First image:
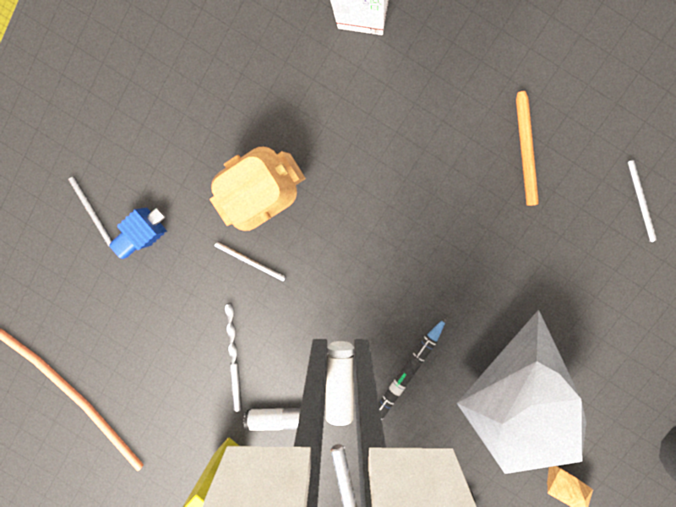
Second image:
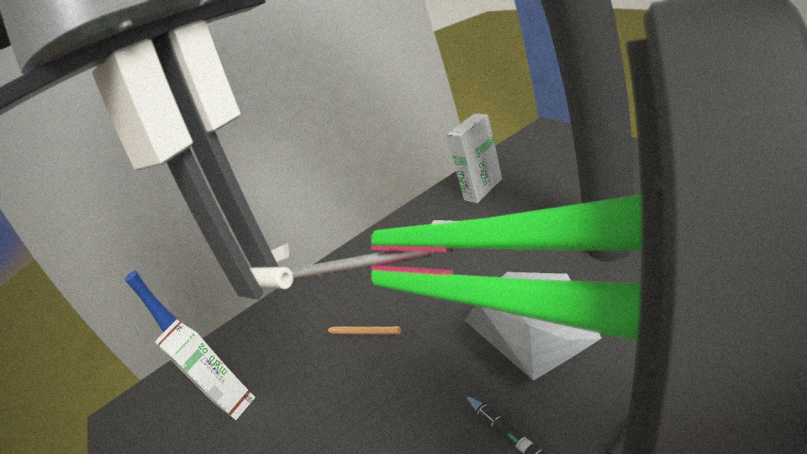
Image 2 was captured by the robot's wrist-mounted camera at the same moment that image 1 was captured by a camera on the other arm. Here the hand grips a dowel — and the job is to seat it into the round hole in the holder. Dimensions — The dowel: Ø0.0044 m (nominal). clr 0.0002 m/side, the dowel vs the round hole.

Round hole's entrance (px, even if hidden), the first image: (339, 419)
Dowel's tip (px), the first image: (337, 446)
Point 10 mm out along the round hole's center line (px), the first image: (339, 450)
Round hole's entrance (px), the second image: (285, 278)
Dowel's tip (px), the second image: (294, 273)
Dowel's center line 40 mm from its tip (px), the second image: (390, 257)
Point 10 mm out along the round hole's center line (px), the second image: (303, 278)
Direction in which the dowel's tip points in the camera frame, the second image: [-0.92, 0.19, 0.35]
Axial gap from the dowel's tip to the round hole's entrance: 7.6 mm
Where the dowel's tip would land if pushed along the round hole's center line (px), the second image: (281, 273)
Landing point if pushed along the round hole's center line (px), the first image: (337, 423)
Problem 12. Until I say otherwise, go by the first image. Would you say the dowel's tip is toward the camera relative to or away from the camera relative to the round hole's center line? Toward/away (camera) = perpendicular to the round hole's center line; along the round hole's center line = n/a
Toward
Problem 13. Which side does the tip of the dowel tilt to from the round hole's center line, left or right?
Left
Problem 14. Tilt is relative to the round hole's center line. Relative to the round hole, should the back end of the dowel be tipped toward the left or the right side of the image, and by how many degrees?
Toward the left side, 13 degrees
